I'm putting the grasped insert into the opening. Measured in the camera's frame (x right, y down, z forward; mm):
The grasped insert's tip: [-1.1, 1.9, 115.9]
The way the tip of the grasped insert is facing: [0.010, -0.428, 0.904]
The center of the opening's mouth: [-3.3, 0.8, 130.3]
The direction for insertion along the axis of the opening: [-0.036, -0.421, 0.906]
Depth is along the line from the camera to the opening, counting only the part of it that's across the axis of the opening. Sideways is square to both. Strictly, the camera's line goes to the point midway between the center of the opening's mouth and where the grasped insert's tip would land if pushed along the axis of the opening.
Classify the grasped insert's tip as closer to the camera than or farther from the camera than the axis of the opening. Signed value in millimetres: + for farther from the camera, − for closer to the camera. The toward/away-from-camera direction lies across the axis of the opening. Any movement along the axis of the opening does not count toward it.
-5.0

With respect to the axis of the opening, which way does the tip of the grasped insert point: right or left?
Right

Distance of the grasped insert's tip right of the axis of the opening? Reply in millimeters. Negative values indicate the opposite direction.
1.9

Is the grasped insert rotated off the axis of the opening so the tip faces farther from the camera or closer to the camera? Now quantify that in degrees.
Closer, 0.4°
